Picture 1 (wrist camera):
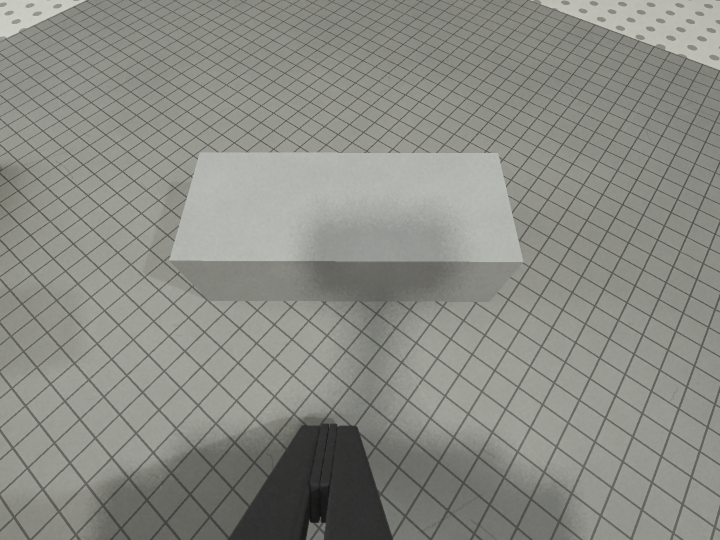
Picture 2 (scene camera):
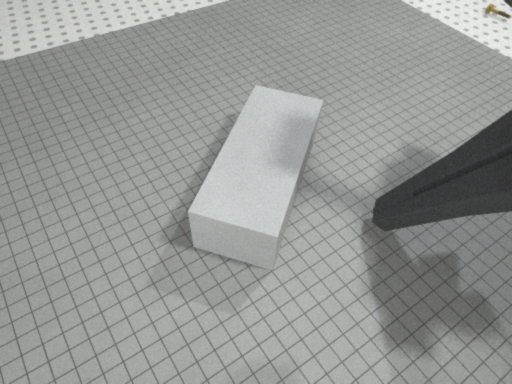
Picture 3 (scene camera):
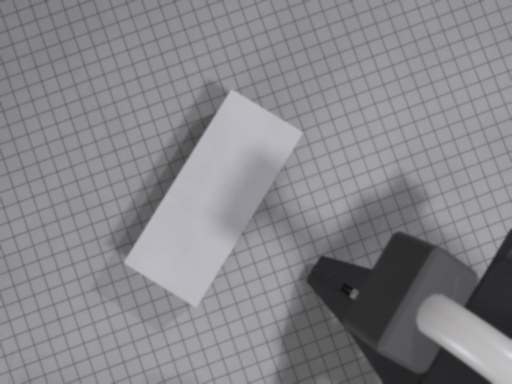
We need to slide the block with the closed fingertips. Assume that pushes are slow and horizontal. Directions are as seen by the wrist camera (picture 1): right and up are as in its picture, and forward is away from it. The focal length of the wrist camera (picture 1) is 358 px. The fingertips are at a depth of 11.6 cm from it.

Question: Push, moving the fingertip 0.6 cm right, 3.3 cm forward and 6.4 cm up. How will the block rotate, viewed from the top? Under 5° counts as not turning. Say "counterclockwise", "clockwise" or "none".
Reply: none
